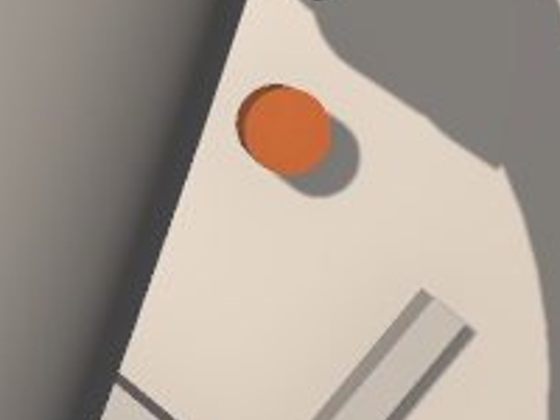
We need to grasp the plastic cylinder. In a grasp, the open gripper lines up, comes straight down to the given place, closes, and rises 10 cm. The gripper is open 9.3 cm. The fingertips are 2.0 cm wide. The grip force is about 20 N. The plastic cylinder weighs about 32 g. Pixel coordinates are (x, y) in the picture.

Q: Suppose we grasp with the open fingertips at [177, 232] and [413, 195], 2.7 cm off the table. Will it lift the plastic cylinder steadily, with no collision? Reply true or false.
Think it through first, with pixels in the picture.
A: Way in: clear.
Between the pads: nothing. They close 0.7 cm to the side of it.
Answer: false
